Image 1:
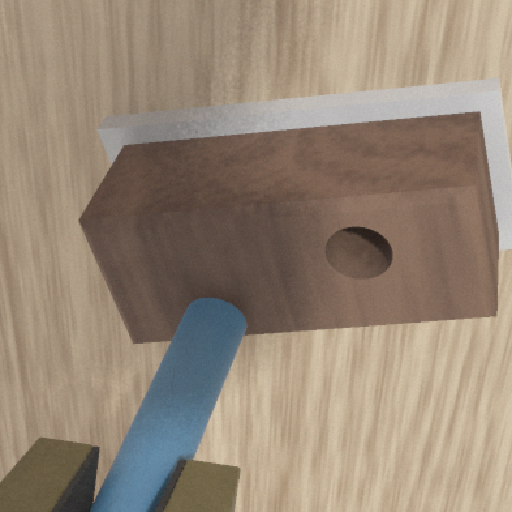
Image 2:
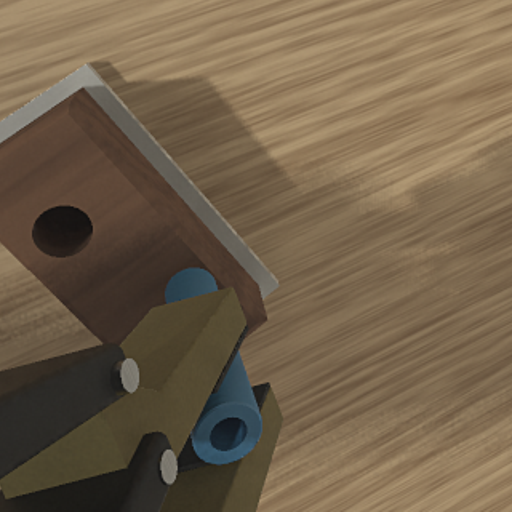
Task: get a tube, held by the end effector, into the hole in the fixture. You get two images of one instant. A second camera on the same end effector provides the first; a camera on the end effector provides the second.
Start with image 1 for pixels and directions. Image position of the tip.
(216, 319)

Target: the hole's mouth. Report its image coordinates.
(359, 253)

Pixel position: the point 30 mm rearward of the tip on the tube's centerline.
(157, 453)

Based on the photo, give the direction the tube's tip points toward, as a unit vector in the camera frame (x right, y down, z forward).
[0.11, -0.59, 0.80]

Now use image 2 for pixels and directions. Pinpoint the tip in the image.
(190, 290)

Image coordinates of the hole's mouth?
(62, 231)

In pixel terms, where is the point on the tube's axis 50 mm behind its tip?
(219, 397)

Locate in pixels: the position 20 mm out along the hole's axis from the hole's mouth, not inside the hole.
(49, 260)

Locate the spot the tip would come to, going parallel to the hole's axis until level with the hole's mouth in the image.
(190, 288)

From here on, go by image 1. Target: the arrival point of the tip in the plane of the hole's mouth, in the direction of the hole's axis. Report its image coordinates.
(218, 313)

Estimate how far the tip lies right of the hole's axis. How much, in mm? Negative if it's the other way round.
-21.7

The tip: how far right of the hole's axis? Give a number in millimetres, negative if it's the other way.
-21.7

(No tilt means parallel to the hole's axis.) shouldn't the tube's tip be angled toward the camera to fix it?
no

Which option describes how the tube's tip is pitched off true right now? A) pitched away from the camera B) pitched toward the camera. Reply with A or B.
B

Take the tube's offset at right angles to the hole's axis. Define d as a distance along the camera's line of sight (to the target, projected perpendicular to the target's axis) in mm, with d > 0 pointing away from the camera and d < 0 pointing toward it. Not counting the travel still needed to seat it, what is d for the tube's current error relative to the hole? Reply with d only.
23.6
